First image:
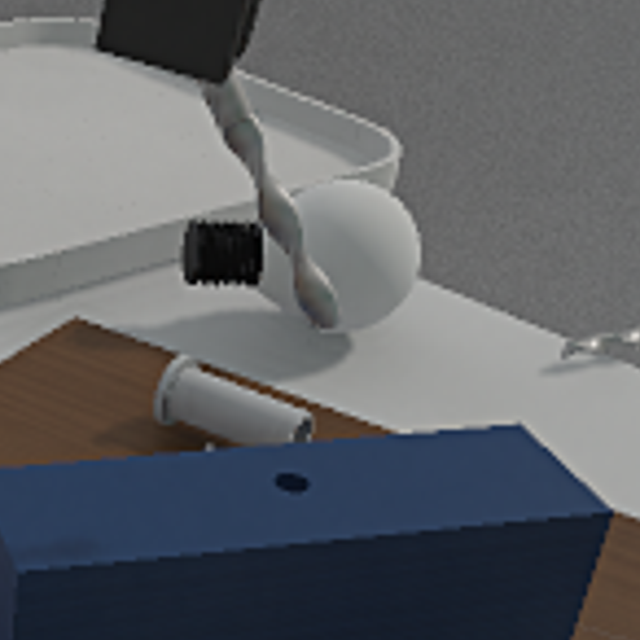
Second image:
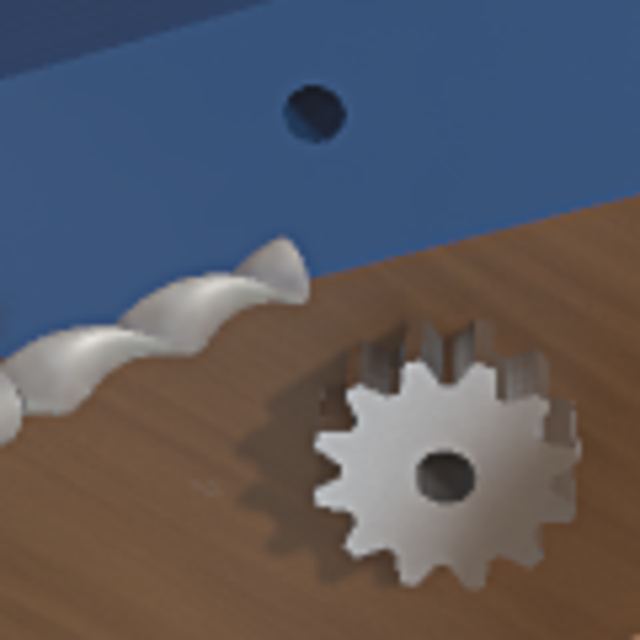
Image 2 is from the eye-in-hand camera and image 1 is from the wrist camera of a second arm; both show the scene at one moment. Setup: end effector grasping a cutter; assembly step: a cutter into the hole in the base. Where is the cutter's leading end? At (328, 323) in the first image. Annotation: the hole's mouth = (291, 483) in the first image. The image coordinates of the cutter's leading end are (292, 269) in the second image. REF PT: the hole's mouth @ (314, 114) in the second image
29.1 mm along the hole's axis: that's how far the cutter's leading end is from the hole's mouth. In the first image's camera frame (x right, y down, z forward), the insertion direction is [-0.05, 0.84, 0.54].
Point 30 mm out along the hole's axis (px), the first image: (324, 315)
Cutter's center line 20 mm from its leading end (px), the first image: (274, 206)
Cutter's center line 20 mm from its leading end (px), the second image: (129, 342)
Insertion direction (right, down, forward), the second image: [0.12, -0.32, 0.94]
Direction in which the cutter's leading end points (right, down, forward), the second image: [0.62, -0.14, 0.77]
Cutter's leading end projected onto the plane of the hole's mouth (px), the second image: (320, 124)
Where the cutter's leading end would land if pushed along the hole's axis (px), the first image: (295, 486)
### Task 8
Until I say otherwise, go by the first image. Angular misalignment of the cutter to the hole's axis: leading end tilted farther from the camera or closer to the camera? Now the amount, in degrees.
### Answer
1° closer
